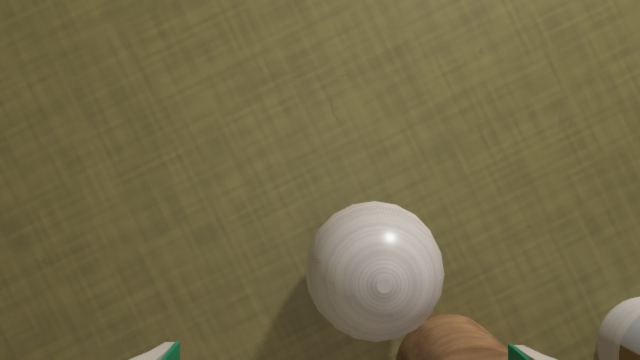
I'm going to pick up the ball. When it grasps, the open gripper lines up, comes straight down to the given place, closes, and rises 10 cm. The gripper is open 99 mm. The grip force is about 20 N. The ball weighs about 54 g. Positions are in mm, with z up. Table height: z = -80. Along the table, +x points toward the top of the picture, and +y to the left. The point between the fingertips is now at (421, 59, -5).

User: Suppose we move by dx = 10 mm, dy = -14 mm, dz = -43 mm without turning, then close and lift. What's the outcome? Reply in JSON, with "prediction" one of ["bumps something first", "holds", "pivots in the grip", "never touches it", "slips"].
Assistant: {"prediction": "holds"}

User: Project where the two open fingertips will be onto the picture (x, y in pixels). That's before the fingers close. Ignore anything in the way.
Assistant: (249, 283) and (494, 286)

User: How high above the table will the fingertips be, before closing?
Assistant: 31 mm

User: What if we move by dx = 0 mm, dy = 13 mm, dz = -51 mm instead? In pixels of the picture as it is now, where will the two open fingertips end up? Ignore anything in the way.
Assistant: (186, 302) and (423, 304)

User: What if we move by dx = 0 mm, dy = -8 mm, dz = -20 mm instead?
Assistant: (221, 327) and (505, 329)

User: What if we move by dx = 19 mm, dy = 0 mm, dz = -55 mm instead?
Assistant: (219, 255) and (450, 257)

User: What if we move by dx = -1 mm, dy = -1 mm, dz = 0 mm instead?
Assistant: (183, 354) and (511, 357)
